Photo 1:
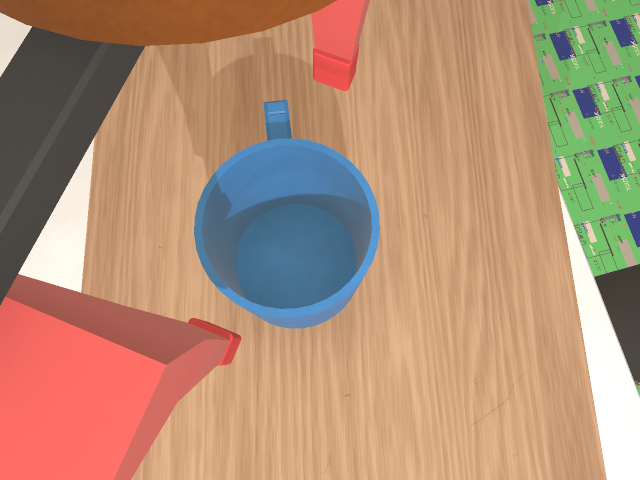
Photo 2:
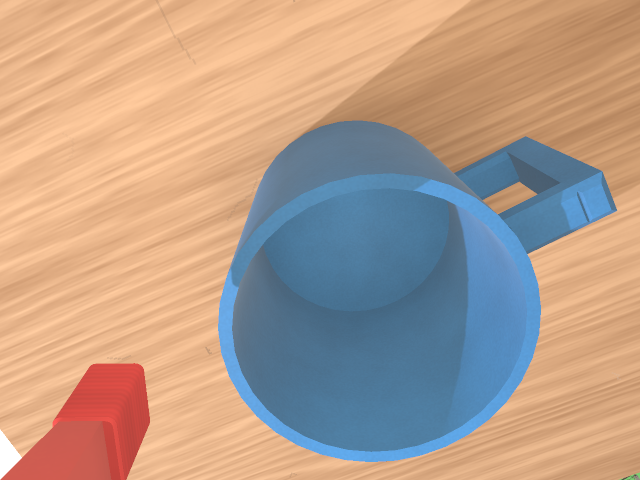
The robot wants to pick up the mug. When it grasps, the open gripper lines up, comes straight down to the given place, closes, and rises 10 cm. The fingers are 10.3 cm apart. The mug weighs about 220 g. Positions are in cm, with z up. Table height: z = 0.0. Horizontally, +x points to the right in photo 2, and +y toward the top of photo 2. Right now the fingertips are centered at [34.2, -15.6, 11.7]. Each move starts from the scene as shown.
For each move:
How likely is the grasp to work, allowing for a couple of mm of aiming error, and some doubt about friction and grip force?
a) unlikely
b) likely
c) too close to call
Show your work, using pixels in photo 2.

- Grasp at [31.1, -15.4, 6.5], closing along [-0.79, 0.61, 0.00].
Open fingertips: [111, 176] and [404, 374]
Their height above the table: 6.5 cm
Way in: a finger hits the mug at [422, 453].
Answer: a

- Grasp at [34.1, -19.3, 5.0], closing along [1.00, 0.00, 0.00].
Open fingertips: [210, 371] and [515, 367]
Their height above the table: 5.0 cm
Way in: clear.
The fingers overlap it by 3.9 cm from their tips.
They meet a corner or a slope.
That's too steep for friction to hold.
Answer: a
